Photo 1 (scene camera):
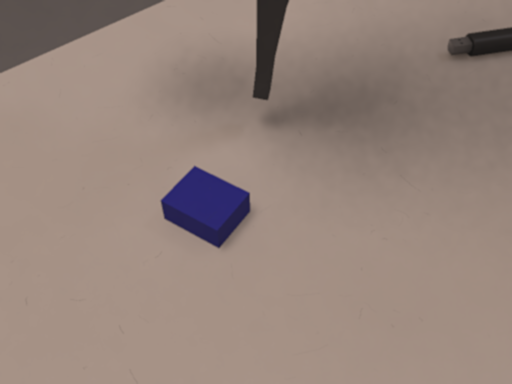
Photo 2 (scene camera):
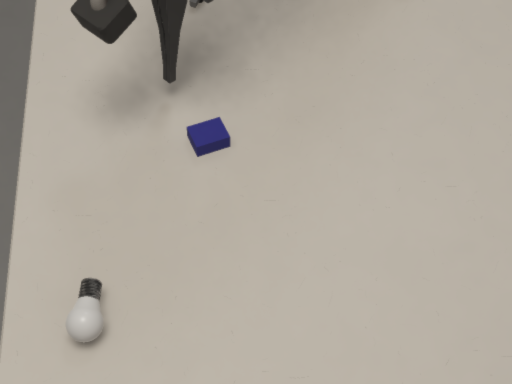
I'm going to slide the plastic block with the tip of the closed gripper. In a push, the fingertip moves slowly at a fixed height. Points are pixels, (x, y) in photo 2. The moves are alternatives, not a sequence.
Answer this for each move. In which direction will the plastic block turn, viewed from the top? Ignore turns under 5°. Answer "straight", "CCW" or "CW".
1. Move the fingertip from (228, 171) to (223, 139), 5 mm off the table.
CCW
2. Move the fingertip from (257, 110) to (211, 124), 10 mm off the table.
CCW
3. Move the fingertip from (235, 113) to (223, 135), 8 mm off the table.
CW
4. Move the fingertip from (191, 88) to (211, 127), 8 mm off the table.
CW
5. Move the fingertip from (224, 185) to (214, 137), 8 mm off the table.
CCW
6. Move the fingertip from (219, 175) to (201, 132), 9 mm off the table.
CW
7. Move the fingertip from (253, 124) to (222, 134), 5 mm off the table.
straight
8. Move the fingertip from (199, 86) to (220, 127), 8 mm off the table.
CW
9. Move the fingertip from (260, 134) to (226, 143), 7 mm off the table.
CW
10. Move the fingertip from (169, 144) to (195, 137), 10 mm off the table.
straight
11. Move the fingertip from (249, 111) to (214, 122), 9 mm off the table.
CCW
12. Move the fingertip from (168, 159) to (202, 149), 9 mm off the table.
CCW
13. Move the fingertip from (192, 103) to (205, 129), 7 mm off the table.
straight
